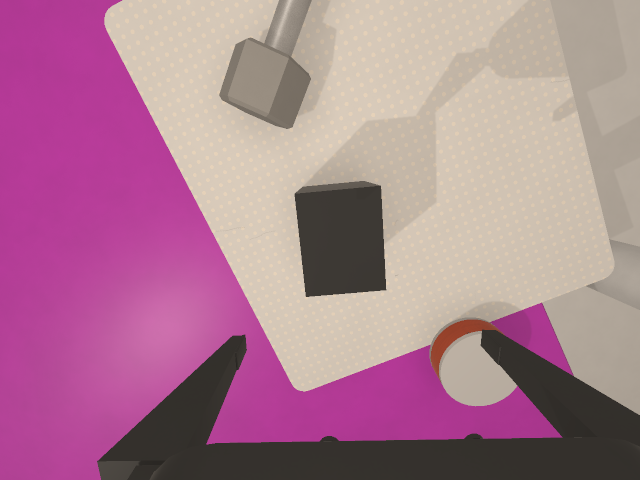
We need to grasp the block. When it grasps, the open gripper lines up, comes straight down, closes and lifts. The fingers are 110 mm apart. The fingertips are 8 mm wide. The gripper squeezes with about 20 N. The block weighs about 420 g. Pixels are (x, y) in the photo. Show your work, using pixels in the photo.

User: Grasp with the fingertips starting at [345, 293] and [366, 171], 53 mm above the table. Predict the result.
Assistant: Way in: clear.
The fingers overlap it by 41 mm from their tips.
Width at the pads: 82 mm
Once gripped, the pads press on it about 10° from head-on.
Weight: about 420 g
Center of mass: [338, 231], 14 mm horizontally from the middle of where it's gripped
The pads can hold that.
Answer: It's held firmly, and lifts cleanly.
